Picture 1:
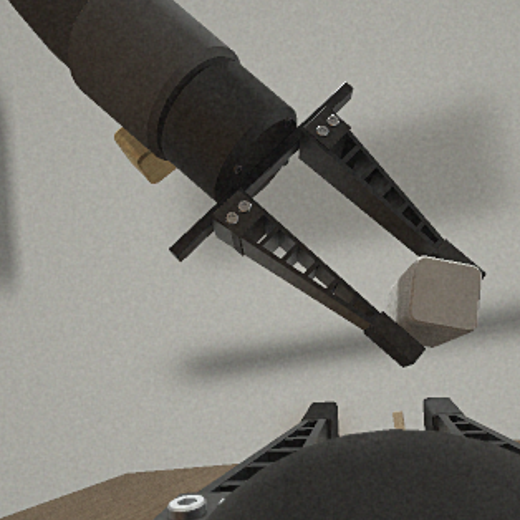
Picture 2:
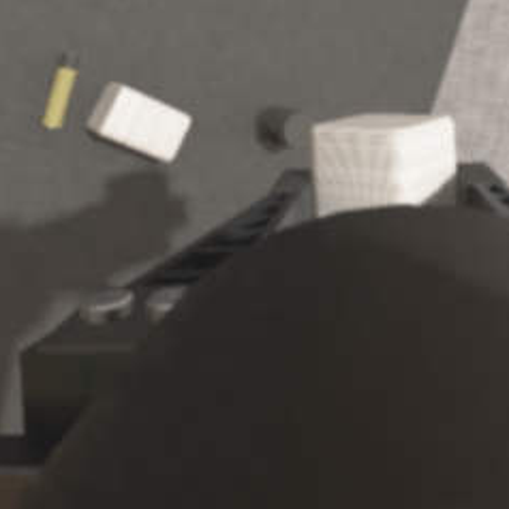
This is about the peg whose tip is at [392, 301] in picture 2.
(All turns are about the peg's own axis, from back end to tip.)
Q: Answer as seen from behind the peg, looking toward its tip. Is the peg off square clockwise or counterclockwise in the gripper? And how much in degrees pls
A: 32° clockwise

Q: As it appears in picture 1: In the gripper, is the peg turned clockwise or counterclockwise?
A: counterclockwise
